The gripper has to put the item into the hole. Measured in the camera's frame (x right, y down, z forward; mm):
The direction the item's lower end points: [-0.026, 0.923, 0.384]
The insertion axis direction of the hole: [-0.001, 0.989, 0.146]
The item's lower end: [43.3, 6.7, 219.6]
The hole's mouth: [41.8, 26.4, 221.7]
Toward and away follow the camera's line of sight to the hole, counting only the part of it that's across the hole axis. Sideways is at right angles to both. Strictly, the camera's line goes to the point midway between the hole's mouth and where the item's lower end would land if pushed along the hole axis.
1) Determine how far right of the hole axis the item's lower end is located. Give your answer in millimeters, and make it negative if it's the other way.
1.2
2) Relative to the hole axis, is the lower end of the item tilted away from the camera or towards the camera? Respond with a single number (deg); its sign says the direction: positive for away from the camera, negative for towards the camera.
14
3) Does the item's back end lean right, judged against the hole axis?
Yes
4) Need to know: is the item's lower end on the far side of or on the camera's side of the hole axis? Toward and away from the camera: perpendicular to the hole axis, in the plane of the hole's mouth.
Far side
